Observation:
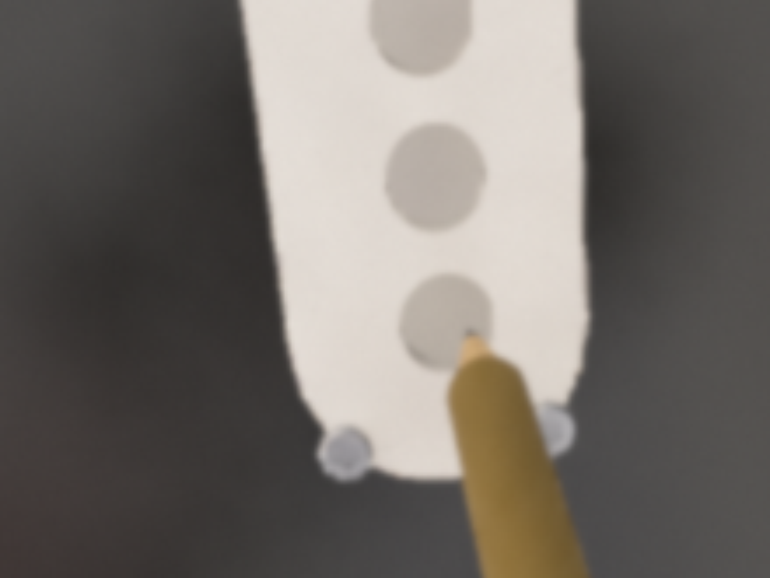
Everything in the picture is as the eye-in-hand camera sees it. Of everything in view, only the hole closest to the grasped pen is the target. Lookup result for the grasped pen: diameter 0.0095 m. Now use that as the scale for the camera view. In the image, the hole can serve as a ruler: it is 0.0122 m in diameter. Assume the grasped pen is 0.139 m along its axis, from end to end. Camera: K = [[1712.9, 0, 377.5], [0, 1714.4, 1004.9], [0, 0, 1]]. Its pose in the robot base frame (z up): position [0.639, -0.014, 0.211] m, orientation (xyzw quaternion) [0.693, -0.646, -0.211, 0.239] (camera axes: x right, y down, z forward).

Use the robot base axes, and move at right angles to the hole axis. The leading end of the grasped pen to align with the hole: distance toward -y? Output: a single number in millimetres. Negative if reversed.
-2.8
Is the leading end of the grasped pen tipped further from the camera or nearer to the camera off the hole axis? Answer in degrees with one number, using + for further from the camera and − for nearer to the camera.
-2.7
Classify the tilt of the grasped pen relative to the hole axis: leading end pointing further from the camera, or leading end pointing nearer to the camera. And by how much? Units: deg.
nearer, 2.7°
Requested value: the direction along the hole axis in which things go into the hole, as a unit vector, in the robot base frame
[0.00, 0.00, -1.00]
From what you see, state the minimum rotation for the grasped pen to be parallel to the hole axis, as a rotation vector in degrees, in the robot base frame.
[-2, 2, 0]
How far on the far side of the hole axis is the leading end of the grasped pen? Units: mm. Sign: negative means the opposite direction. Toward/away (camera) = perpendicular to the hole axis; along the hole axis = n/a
1.1
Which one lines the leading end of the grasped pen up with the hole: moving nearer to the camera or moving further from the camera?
nearer
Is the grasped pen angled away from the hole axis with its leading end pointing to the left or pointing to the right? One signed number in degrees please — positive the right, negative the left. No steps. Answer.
-1.3
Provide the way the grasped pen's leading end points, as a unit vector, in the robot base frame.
[0.04, 0.03, -1.00]
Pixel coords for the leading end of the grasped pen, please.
[469, 332]
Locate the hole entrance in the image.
[447, 324]
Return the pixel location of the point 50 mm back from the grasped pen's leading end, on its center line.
[513, 494]
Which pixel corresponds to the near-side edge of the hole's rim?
[438, 274]
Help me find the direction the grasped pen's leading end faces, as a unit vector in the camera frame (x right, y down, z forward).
[-0.05, -0.64, 0.77]
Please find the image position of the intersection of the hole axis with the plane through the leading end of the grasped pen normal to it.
[448, 327]
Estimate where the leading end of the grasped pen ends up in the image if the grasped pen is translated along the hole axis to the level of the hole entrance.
[469, 328]
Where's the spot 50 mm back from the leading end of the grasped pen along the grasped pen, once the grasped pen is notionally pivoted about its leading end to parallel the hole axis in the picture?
[499, 475]
